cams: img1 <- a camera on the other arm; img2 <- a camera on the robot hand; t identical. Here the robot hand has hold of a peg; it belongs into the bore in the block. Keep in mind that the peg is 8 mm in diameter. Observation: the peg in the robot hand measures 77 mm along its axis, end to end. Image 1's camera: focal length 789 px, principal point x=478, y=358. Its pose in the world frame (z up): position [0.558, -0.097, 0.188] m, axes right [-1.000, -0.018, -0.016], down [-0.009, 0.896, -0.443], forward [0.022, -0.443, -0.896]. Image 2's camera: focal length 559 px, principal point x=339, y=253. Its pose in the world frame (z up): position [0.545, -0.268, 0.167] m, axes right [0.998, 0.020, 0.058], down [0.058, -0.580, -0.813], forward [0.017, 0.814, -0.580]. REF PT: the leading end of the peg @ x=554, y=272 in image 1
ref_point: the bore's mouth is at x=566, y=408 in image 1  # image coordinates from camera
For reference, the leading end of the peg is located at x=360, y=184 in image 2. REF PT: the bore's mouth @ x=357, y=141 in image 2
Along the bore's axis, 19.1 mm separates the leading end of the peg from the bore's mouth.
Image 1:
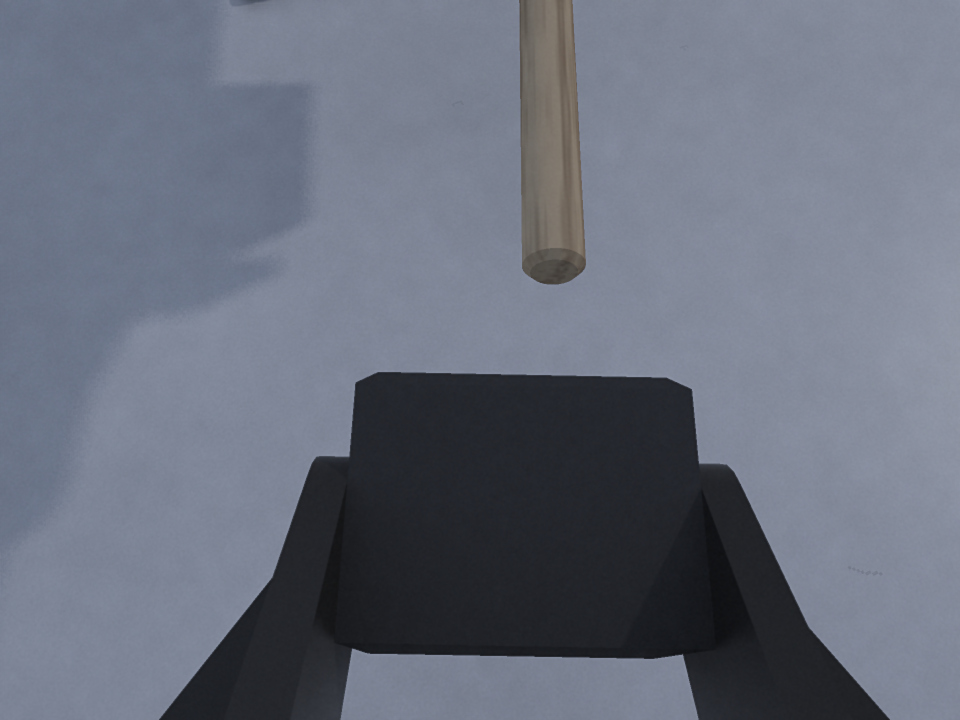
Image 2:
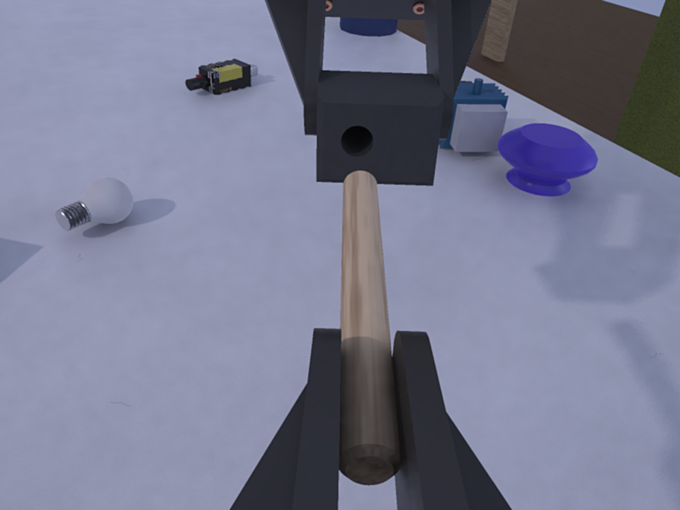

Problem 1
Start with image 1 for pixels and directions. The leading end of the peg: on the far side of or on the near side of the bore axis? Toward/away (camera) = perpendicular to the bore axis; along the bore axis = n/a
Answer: Far side

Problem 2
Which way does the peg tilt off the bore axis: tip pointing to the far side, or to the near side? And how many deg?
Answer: 3° to the near side

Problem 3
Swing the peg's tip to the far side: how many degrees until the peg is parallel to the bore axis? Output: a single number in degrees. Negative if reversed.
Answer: 3

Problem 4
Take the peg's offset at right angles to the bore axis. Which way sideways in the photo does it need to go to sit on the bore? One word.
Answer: right

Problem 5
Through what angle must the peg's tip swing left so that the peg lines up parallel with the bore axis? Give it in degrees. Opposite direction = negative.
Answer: 0
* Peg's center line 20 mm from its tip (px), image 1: x=550, y=146
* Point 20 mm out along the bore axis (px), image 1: x=561, y=251
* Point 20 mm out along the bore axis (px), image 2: x=358, y=171
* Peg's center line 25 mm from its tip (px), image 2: x=361, y=241
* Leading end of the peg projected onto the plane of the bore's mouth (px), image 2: x=358, y=154
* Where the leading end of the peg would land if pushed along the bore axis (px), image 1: x=557, y=417

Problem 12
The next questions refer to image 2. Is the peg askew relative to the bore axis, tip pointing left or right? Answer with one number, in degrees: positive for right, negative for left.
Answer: 0

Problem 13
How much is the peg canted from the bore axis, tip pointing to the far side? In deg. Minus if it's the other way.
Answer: -3

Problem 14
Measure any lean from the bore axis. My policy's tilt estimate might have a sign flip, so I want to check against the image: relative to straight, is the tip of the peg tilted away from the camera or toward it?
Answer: The tip is tilted toward the camera.
